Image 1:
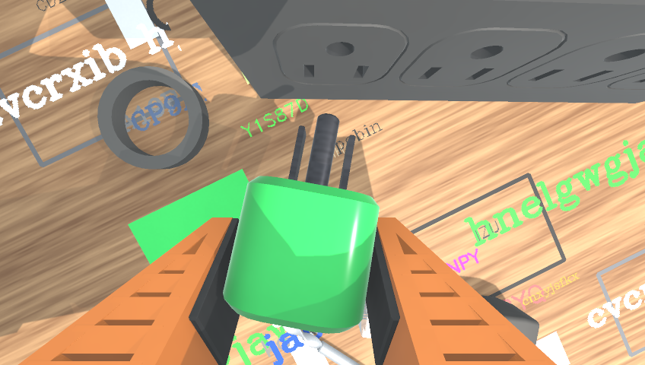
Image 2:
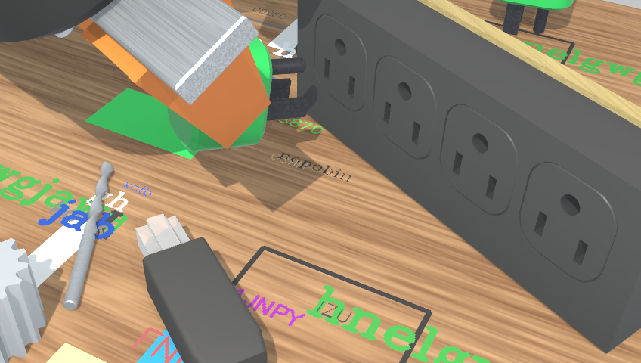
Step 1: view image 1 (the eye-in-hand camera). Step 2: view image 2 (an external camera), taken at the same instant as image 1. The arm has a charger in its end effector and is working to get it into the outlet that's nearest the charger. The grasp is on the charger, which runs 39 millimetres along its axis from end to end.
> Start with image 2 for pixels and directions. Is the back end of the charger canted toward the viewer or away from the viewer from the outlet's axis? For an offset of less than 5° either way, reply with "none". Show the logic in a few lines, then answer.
Leading end at [300, 82]
10 mm back along its center line: [271, 84]
If it were straight, that would be at [273, 92]
The difference has a component of 0.6 px away from the viewer
At about 1.53 px/mm, that's 0.6 / 1.53 = 0.4 mm
Its back end leans asin(0.4 / 10) = 2° that way, so its leading end points toward the viewer
Answer: none
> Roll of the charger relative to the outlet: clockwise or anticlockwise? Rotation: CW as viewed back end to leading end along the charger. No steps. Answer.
anticlockwise
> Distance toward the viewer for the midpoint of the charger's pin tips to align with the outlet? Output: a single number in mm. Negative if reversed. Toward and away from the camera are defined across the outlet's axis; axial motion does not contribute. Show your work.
Image 2: leading end at [300, 82], outlet at [339, 63]
Image 1: leading end at [327, 127], outlet at [337, 62]
Let g be the gap along the axis, d the offset away from image 2's camera, and s the offset downward in image 2
s ≈ 1.0 mm
In image 2 it looks 13.3 mm out along the axis: 0.84 g + 0.54 d = 13.3
In image 1 it looks -2.1 mm across the axis (right is positive): -0.84 d + 0.54 s = -2.1
Solving: g = 13.8 mm, d = 3.1 mm
Answer: 3.1
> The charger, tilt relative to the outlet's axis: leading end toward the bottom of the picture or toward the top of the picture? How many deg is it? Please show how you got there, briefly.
Leading end at [300, 82]
10 mm back along its center line: [271, 84]
If it were straight, that would be at [273, 92]
The difference has a component of 8.4 px toward the top of the picture
At about 3.32 px/mm, that's 8.4 / 3.32 = 2.5 mm
Its back end leans asin(2.5 / 10) = 14° that way, so its leading end points toward the bottom of the picture
Answer: 14° down
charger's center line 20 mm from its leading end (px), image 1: [312, 210]
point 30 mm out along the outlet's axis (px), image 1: [336, 196]
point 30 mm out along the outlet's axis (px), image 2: [259, 94]
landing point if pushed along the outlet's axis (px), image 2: [335, 68]
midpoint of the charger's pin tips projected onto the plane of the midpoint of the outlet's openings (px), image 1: [327, 67]
